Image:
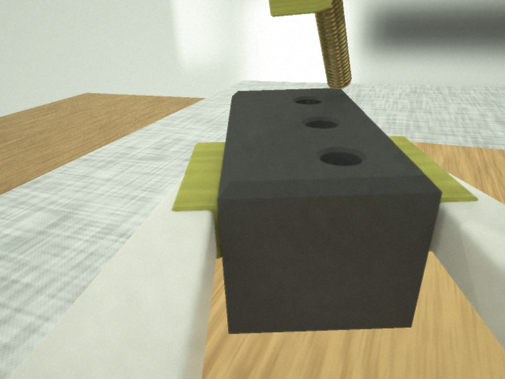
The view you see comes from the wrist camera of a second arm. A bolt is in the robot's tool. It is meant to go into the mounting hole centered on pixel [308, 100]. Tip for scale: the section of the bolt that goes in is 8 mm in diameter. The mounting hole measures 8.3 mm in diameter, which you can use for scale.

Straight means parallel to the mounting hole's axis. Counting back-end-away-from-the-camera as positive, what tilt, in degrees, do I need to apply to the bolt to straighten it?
32 degrees

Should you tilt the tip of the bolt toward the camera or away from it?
toward

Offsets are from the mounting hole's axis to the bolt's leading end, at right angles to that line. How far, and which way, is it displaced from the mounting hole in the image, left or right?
9.1 mm right

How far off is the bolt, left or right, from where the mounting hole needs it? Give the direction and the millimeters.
9.1 mm right

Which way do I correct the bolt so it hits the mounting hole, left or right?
left

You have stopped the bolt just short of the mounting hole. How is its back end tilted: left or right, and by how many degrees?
Left, 11°

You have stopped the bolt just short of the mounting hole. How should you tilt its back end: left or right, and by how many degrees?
Right, 11°

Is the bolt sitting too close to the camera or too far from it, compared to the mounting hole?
Too far

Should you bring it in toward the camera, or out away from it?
In toward the camera
